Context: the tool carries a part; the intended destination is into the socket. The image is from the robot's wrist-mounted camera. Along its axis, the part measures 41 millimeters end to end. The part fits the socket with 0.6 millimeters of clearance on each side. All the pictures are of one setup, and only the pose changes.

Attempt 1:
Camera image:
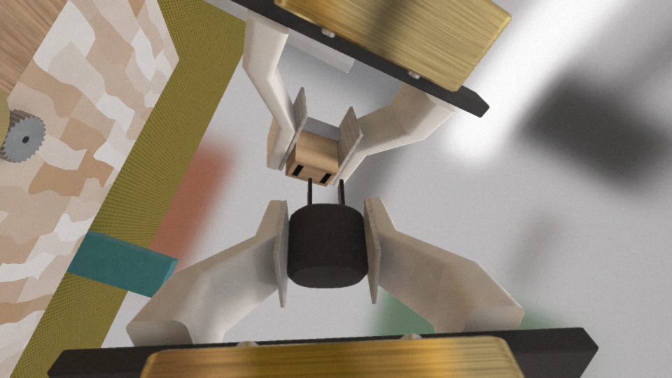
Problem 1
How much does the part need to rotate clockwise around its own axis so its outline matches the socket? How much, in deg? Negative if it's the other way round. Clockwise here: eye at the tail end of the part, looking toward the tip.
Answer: 20.1

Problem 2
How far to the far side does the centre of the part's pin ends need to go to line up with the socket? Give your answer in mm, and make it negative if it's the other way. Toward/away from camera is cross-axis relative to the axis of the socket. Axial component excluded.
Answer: -0.8

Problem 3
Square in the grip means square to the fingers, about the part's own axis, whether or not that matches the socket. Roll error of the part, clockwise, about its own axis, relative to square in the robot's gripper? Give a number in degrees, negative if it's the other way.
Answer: 7.2
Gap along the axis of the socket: 3.6 mm

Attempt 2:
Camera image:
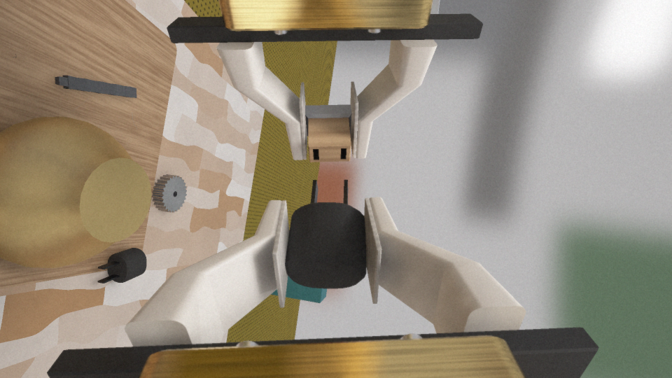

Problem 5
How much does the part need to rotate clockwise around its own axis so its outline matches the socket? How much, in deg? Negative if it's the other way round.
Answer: 3.7

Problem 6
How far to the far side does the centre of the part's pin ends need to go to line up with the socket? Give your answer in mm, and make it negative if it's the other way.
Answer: 4.0

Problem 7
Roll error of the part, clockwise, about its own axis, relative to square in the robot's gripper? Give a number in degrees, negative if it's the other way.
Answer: -3.5
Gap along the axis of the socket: 20.1 mm

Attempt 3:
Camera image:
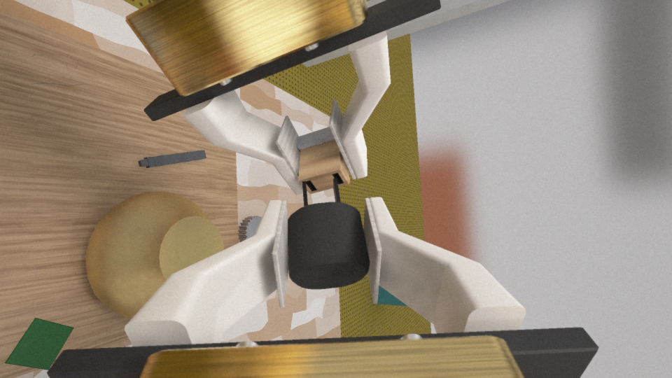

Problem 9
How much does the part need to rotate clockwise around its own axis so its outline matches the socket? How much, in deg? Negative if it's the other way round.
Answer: -22.3

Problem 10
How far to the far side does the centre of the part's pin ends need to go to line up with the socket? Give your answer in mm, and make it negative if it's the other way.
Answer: 3.7

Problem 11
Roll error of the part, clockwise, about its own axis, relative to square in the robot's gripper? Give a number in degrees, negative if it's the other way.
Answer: 0.0
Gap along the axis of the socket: 3.9 mm

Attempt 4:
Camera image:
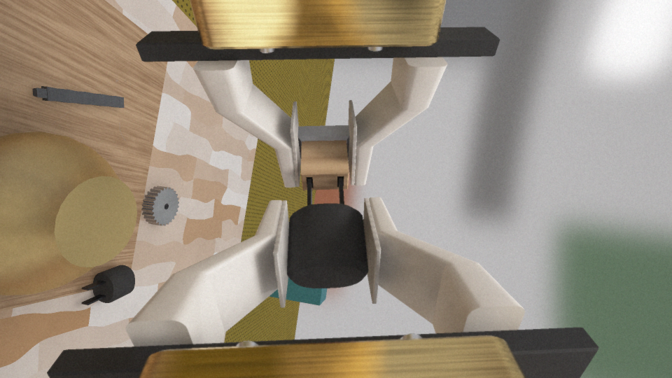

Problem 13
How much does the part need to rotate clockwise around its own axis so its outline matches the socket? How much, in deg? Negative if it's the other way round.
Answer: 0.0

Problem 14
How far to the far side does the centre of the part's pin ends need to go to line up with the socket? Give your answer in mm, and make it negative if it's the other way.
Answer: 0.0

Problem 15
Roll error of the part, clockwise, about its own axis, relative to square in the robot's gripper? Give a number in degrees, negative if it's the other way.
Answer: 0.0
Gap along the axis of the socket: 0.1 mm

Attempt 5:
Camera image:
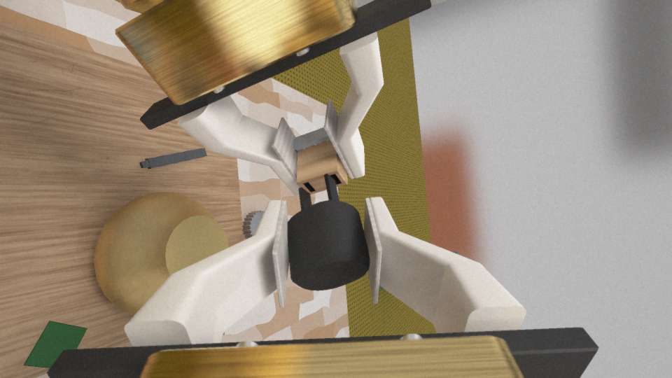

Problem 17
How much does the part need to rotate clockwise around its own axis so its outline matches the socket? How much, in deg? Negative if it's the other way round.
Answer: 7.7

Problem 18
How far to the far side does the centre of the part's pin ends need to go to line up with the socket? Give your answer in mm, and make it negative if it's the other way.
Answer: 5.2

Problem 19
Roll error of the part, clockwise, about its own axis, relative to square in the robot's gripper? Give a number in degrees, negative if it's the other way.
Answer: -32.1
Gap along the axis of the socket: 4.0 mm

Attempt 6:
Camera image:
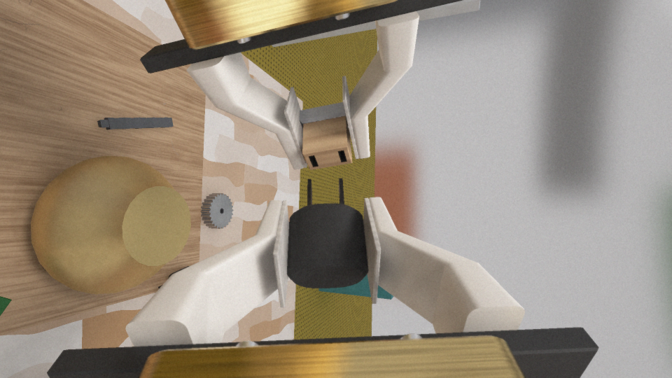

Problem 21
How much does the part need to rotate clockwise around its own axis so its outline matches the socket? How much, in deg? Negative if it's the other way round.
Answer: -12.9

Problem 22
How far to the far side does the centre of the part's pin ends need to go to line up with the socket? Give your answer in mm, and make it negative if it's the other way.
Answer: -2.1

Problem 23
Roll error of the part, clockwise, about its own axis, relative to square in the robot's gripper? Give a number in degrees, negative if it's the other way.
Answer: 0.0
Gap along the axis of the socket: 11.0 mm

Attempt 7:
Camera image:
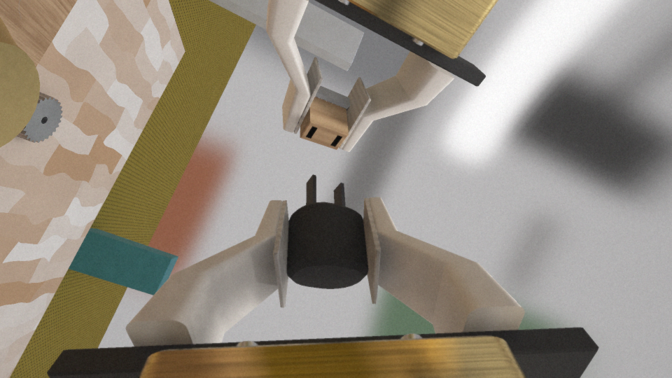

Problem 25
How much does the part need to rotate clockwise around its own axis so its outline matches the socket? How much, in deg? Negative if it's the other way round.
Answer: 0.0

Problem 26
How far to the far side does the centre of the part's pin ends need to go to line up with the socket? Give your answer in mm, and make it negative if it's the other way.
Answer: -0.4

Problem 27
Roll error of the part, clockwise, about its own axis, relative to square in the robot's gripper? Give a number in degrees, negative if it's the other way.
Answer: 27.6
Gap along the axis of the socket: 25.8 mm

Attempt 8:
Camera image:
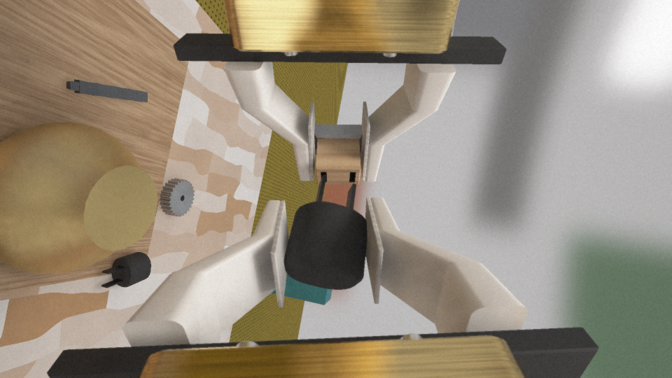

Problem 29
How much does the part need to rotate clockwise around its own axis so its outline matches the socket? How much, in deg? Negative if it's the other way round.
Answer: -16.3

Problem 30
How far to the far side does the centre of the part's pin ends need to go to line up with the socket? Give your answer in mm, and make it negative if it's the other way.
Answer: 6.0

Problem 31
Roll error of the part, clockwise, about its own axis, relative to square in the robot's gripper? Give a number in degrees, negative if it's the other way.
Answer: 16.4
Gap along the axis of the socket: 7.7 mm
